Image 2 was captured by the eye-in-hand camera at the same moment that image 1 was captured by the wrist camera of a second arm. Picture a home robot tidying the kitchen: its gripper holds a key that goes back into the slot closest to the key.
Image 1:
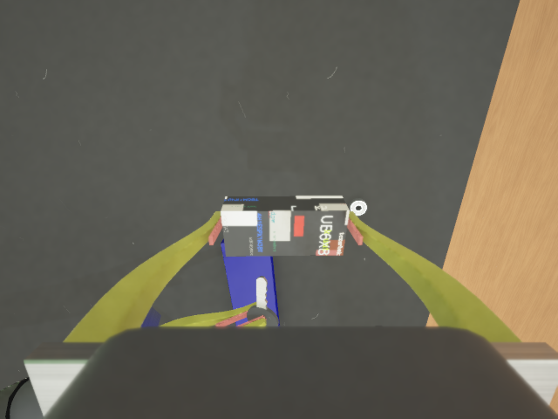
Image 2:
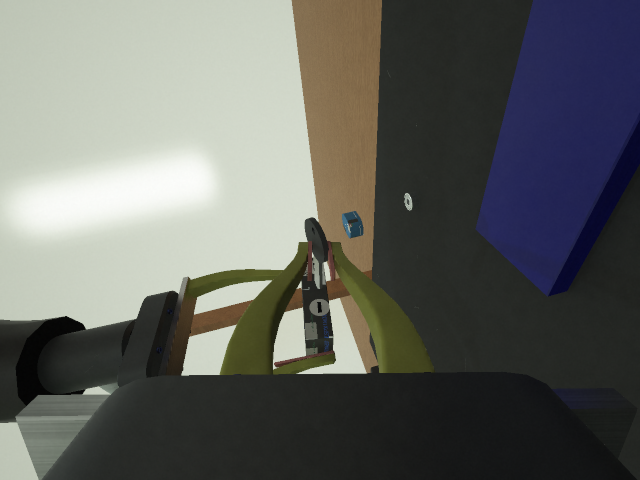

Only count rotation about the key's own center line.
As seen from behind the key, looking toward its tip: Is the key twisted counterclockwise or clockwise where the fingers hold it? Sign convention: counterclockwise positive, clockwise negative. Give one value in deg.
25
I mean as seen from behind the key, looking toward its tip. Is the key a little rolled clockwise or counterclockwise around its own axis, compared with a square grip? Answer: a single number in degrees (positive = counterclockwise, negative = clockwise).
25
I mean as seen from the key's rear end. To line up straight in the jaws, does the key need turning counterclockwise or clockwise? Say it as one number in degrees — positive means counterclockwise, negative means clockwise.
-25
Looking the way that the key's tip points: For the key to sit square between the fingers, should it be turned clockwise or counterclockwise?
clockwise
